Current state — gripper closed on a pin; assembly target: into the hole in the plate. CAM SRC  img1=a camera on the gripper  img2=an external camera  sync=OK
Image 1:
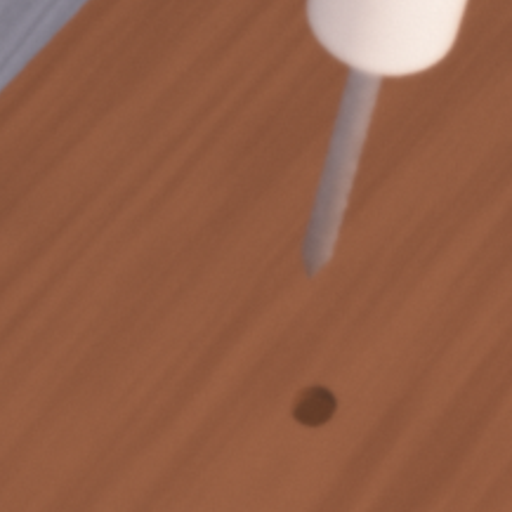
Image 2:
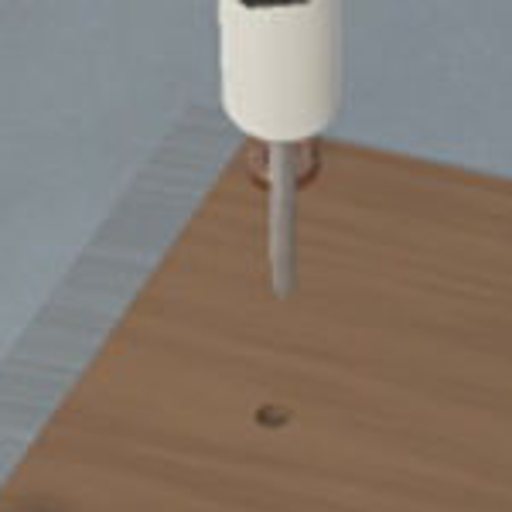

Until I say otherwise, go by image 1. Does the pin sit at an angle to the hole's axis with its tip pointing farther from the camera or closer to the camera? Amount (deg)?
Closer, 3°
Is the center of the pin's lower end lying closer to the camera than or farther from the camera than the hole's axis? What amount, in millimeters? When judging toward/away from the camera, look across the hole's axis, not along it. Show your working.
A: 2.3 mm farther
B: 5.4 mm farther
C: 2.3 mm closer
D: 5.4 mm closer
Image 1: tip at (309, 277), hole at (313, 406)
Image 2: tip at (284, 302), hole at (273, 415)
Let g be the gap along the axis, d the offset away from image 1's camera, and s the offset to the right in image 1
s ≈ 0.7 mm
In image 1 it looks 8.2 mm out along the axis: 0.46 g + 0.89 d = 8.2
In image 2 it looks 9.1 mm out along the axis: 0.7 g + 0.12 d - 0.7 s = 9.1
Solving: g = 13.3 mm, d = 2.3 mm
Answer: A
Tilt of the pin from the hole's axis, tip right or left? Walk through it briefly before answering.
Tip at (309, 277)
20 mm back along its center line: (361, 90)
If it were straight, that would be at (291, 108)
The difference has a component of 71.6 px right
At about 16.79 px/mm, that's 71.6 / 16.79 = 4.3 mm
Its back end leans asin(4.3 / 20) = 12° that way, so its tip points left
Answer: Left
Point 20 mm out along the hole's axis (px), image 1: (296, 258)
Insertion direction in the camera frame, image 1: [0.00, 0.63, 0.77]
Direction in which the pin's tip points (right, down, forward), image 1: [-0.20, 0.68, 0.71]
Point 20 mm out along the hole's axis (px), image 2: (243, 246)
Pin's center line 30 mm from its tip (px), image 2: (281, 73)
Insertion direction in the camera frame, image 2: [0.03, 0.70, 0.71]
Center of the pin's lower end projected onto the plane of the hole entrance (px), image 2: (302, 412)
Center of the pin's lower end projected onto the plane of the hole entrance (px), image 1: (319, 372)
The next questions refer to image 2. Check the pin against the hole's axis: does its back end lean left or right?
Right
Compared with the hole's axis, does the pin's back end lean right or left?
Right
